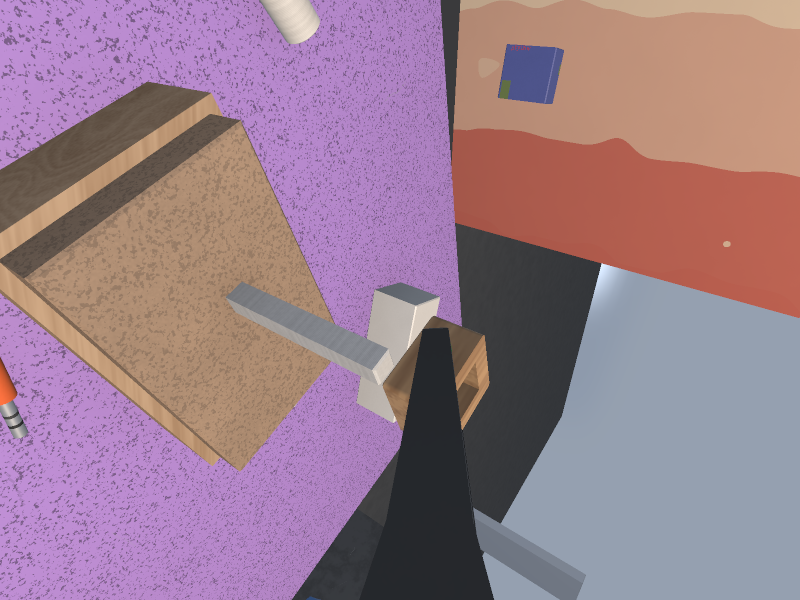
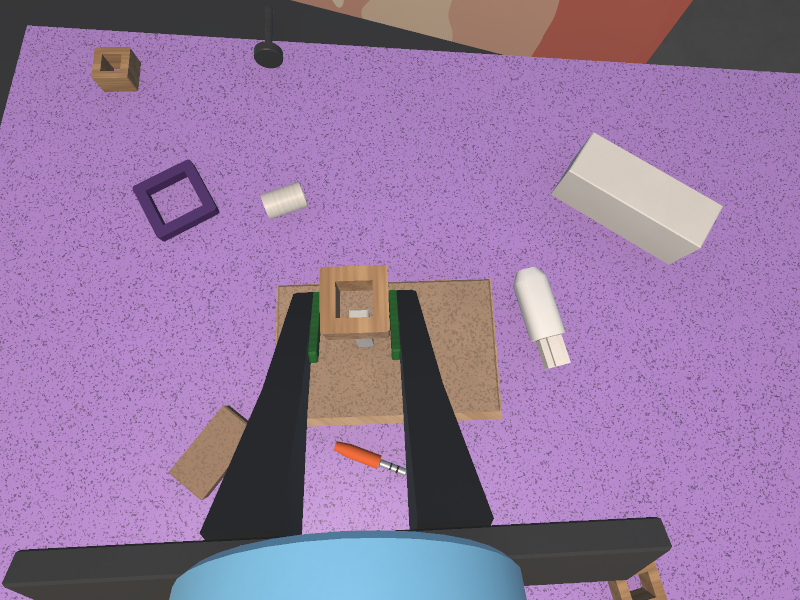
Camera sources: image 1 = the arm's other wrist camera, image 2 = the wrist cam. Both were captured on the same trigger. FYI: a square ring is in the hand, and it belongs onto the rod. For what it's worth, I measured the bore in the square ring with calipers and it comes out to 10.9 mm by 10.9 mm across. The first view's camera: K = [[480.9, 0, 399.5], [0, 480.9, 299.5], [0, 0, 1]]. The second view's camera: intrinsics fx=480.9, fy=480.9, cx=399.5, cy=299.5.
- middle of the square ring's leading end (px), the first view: (416, 373)
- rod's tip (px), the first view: (385, 368)
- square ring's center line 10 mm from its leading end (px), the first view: (455, 391)
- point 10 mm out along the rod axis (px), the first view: (422, 386)
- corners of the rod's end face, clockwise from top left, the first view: (389, 353), (394, 365), (381, 383), (376, 370)
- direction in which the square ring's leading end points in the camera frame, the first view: [-0.81, -0.31, 0.49]
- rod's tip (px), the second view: (358, 318)
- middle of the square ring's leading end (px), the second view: (357, 307)
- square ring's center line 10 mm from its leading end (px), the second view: (354, 300)
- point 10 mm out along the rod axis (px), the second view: (356, 312)
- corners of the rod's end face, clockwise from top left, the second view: (350, 310), (366, 310), (366, 325), (350, 326)
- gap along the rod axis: 7.0 mm
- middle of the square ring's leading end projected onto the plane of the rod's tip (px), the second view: (358, 311)
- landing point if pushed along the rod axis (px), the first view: (390, 361)

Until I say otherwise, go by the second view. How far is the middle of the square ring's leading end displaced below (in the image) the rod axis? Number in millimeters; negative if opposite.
-2.1
